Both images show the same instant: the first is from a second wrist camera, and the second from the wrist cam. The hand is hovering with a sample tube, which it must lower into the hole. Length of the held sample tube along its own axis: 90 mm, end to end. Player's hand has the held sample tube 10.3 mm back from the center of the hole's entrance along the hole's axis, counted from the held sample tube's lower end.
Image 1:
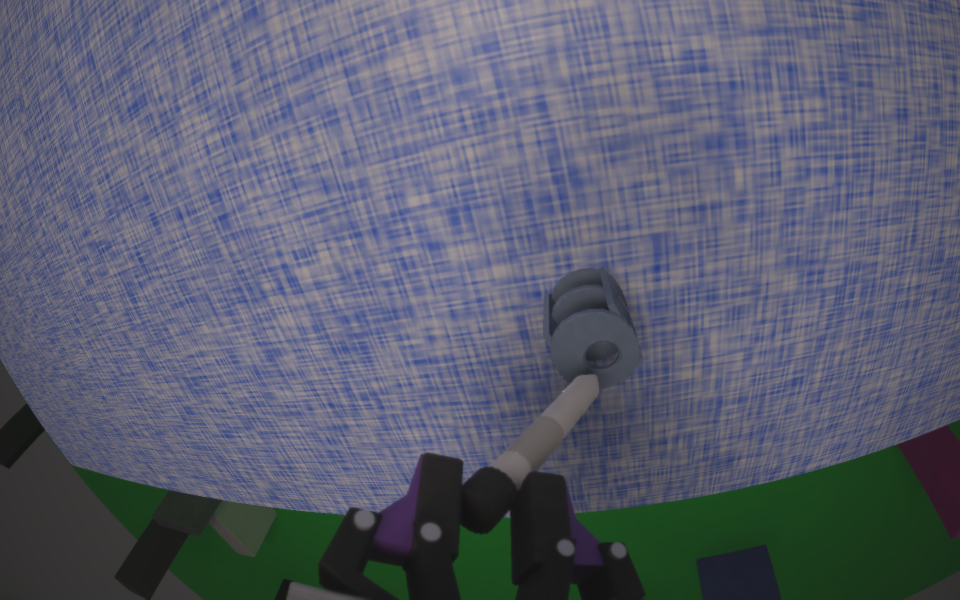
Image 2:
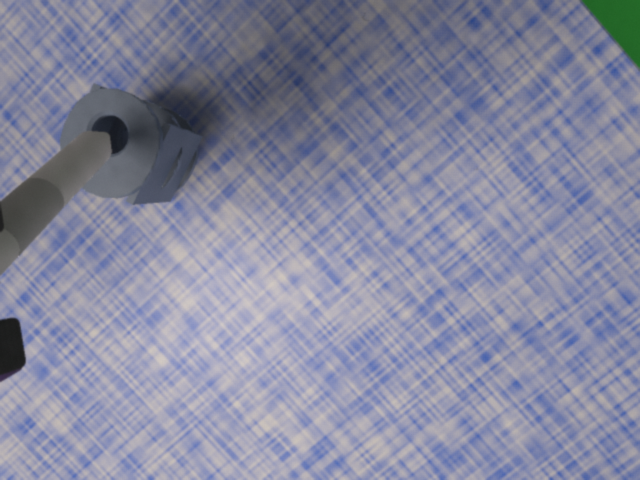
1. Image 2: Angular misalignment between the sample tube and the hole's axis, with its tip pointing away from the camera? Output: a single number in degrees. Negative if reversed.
10
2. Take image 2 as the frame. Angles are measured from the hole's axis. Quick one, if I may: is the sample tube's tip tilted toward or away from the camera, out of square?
Away
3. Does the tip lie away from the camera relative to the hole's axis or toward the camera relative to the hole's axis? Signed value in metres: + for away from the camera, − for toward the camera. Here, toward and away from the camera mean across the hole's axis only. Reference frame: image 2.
-0.0049
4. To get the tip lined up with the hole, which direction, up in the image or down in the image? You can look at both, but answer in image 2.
Up
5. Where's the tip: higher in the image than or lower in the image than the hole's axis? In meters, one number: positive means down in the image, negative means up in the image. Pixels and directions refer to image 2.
0.0009
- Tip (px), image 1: x=594, y=377
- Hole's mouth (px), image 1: x=602, y=357
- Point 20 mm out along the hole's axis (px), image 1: x=607, y=387
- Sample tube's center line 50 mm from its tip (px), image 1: x=540, y=439
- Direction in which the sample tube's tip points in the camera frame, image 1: [0.55, -0.26, 0.79]
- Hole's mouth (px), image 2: x=108, y=134
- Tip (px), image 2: x=105, y=136
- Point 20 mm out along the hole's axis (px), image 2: x=75, y=127
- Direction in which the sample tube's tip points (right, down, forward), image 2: [0.00, -0.56, 0.83]
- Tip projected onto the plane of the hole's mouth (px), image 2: x=120, y=139
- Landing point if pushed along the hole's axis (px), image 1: x=592, y=362
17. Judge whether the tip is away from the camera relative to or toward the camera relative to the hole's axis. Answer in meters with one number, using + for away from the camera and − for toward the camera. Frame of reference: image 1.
0.0021
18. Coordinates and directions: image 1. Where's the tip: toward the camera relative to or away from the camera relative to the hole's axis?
Away
